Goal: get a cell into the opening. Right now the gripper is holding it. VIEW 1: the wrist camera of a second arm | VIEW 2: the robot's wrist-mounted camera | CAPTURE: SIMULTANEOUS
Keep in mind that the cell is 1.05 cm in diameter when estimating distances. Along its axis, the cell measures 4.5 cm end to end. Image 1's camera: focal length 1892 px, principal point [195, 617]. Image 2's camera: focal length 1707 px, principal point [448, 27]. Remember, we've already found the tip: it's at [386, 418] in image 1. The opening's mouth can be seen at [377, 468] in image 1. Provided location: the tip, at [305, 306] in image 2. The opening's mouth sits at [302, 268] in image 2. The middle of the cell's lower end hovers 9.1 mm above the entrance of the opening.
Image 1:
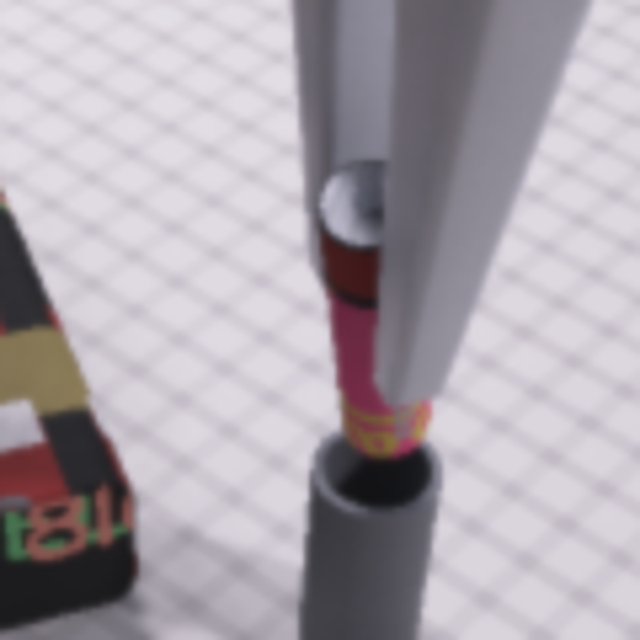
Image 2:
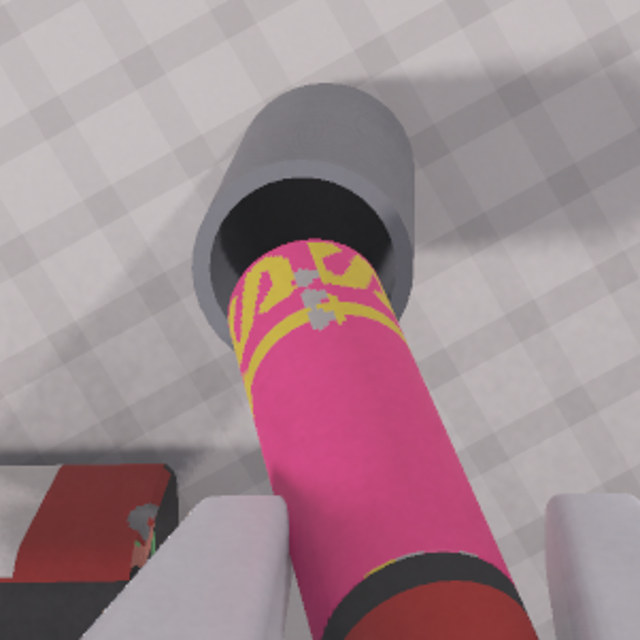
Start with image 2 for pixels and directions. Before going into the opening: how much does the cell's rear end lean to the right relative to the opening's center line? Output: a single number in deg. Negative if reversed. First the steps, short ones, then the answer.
Tip at [305, 306]
30 mm back along its center line: [408, 598]
If it were straight, that would be at [265, 490]
The difference has a component of 165.4 px to the right
At about 19.74 px/mm, that's 165.4 / 19.74 = 8.4 mm
Its rear end leans asin(8.4 / 30) = 16° that way, so its tip points to the left
Final answer: 16

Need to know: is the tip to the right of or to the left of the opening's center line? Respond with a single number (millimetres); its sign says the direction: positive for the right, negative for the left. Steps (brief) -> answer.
Tip at [305, 306], opening at [302, 268]
Gap along the axis ≈ 9.1 mm
Pushed straight in, it lands at [313, 268]
Its miss has a component of 10.1 px to the right
Scale that way ≈ 13.81 px/mm
Offset = 10.1 / 13.81 = 0.7 mm
Final answer: 0.7

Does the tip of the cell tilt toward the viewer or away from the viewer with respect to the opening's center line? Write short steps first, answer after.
Tip at [305, 306]
30 mm back along its center line: [408, 598]
If it were straight, that would be at [265, 490]
The difference has a component of 91.1 px away from the viewer
At about 18.75 px/mm, that's 91.1 / 18.75 = 4.9 mm
Its rear end leans asin(4.9 / 30) = 9° that way, so its tip points toward the viewer
Final answer: Toward
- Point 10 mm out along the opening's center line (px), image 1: [384, 409]
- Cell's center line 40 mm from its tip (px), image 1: [371, 226]
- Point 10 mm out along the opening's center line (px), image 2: [293, 310]
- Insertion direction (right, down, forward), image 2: [-0.02, -0.14, 0.99]
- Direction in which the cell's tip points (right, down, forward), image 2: [-0.25, -0.35, 0.90]
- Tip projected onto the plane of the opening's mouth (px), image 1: [379, 472]

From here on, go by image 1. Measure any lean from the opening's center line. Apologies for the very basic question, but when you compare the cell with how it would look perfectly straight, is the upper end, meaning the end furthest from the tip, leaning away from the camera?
No
